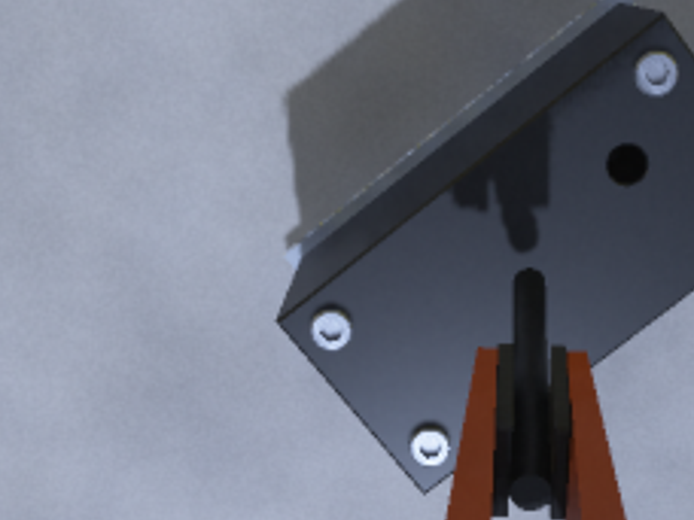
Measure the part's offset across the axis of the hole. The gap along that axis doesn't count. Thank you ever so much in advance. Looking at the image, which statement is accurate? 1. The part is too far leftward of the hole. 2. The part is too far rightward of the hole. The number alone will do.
1

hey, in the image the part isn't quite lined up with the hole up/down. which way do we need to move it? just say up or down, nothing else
up

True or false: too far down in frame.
True

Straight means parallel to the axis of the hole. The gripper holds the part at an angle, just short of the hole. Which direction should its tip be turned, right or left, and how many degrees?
Left, 4 degrees

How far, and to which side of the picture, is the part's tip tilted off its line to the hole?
4° to the right

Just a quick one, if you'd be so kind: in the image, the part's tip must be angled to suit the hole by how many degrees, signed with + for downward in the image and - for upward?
+12°

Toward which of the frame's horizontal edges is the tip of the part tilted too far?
Toward the top edge
